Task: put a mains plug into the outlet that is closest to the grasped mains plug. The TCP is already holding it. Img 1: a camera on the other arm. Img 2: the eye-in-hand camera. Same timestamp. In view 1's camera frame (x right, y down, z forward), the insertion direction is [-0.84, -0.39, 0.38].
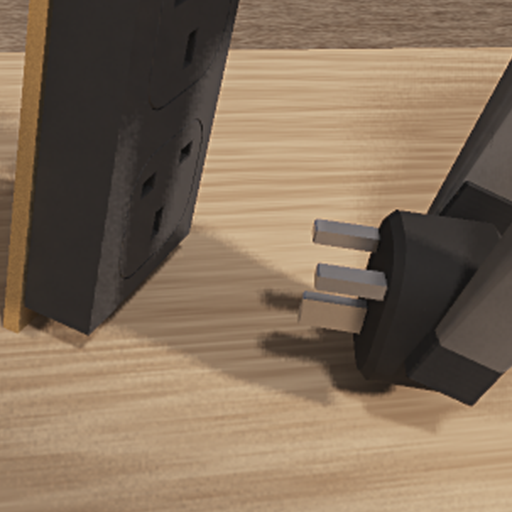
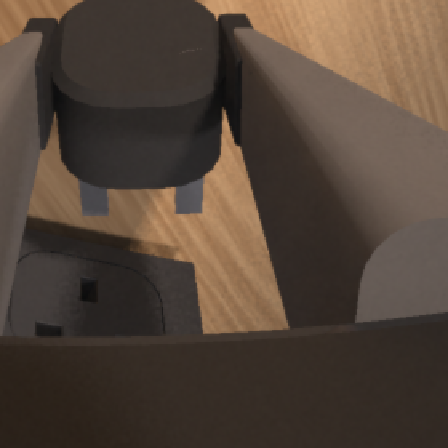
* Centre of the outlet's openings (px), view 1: (161, 199)
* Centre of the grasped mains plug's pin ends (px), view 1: (306, 283)
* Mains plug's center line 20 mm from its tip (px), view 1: (385, 295)
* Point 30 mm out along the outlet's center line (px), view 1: (264, 239)
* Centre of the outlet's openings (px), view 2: (88, 310)
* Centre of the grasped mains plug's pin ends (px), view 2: (141, 182)
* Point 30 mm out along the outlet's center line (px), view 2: (124, 241)
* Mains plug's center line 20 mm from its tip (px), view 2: (139, 121)
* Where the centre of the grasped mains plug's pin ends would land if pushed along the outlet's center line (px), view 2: (88, 288)
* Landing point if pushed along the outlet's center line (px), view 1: (157, 224)
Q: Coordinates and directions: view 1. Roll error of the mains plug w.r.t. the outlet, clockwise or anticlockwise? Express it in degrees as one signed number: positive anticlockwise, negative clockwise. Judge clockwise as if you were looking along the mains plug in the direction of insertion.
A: -2
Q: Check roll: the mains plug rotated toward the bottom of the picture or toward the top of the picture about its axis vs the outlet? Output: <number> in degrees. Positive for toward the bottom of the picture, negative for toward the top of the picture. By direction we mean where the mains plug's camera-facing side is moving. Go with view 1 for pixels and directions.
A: -2
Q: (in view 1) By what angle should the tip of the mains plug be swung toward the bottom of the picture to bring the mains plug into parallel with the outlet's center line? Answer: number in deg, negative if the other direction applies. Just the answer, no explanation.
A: -13
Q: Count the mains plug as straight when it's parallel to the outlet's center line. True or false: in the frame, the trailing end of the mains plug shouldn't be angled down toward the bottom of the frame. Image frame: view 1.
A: False
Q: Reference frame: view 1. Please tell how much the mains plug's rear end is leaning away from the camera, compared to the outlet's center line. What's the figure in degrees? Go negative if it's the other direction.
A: 17
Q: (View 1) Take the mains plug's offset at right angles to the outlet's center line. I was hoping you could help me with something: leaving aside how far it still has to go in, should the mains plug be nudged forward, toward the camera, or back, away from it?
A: forward
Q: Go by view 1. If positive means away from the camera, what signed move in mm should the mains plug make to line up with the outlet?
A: -4.3 mm
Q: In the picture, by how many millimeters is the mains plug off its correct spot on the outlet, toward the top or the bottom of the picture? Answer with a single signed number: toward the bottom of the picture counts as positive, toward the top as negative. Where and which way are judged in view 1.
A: +6.6 mm
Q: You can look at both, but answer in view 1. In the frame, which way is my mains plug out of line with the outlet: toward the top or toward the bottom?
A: bottom
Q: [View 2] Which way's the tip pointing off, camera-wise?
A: Away from the camera.
